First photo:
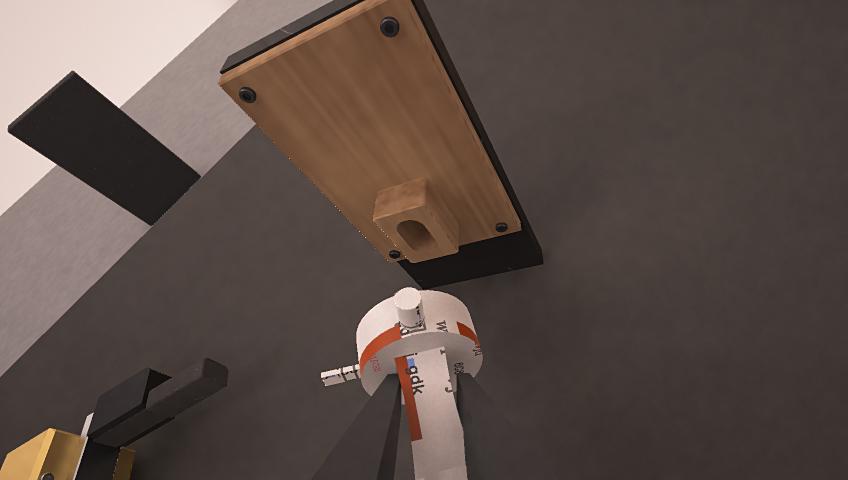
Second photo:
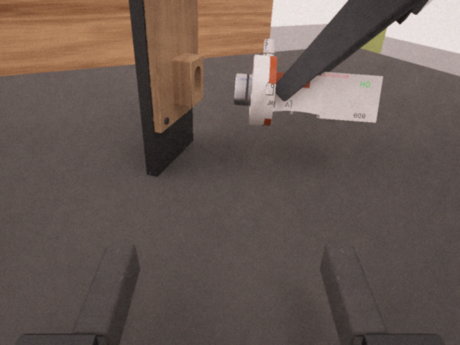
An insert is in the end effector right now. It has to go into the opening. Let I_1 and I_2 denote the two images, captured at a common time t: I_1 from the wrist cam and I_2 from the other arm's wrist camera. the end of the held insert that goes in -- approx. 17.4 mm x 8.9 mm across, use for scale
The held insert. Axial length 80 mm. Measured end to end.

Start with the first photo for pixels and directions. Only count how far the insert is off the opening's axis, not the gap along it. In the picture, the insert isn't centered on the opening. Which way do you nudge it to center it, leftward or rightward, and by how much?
Rightward, 1.2 mm
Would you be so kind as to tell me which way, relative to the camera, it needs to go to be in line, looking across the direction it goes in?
Toward the camera
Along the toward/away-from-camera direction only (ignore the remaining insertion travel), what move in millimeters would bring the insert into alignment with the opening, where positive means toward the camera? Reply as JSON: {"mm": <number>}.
{"mm": 1.5}
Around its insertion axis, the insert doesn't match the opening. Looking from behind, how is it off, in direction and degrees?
Clockwise by 22°
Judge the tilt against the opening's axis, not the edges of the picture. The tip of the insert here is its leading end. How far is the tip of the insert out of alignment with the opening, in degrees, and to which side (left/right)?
14 degrees, left
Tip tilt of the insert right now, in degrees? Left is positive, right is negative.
+14°
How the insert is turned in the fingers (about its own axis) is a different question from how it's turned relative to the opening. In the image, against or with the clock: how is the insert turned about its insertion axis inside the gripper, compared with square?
against the clock
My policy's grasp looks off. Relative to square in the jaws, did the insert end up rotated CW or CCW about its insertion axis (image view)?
CCW
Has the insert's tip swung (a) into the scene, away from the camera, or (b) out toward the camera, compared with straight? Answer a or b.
a
